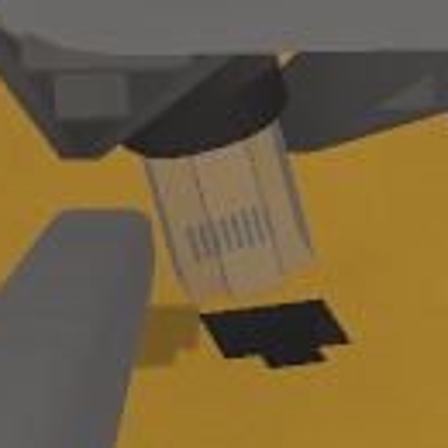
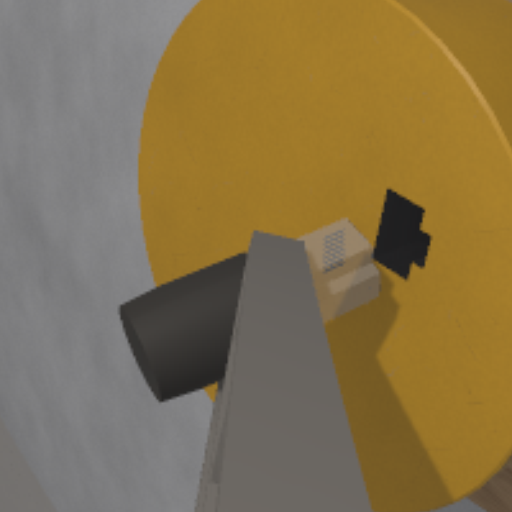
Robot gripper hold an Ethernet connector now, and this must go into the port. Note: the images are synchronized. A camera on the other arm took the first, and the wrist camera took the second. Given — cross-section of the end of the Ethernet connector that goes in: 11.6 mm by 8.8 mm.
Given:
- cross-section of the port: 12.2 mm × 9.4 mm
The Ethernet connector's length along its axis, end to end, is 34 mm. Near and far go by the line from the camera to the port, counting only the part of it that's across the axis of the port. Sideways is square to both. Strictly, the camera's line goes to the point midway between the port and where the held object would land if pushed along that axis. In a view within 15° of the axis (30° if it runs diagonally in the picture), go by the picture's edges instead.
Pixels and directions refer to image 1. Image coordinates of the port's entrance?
(274, 328)

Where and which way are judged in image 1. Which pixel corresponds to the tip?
(246, 269)

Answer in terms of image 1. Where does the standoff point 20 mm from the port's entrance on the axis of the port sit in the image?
(301, 141)

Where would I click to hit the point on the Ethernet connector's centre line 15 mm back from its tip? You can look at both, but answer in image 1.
(204, 120)

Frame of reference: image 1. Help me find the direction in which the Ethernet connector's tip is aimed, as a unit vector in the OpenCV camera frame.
[0.16, 0.85, 0.50]

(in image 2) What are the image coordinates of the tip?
(359, 259)

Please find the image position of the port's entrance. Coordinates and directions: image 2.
(397, 234)

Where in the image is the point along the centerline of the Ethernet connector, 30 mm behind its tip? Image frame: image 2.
(167, 342)

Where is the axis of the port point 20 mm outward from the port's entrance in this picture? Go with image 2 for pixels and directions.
(297, 272)

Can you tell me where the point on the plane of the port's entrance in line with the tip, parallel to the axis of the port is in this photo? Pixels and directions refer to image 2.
(387, 248)

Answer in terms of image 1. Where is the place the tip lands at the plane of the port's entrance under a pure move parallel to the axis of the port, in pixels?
(238, 325)

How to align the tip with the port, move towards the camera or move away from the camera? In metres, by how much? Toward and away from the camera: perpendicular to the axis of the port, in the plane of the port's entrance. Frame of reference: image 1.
Away, 0.0003 m

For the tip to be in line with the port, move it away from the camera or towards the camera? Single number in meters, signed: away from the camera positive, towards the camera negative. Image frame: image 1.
0.0003

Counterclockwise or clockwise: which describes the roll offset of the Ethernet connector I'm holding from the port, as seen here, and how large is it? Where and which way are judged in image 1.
Clockwise, 7°.

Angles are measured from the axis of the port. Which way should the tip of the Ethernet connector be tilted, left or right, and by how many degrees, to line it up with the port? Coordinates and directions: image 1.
Left, 20 degrees

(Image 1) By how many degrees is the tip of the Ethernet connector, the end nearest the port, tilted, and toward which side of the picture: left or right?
20° to the right

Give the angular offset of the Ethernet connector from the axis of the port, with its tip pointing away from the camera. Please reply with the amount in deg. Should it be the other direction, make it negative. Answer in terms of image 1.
-5

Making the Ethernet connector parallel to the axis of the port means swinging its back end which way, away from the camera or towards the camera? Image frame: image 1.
Towards

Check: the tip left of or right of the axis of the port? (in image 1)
Left

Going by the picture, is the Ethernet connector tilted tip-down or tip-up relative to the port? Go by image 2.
tip-up

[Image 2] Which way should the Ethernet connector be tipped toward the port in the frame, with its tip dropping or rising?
dropping
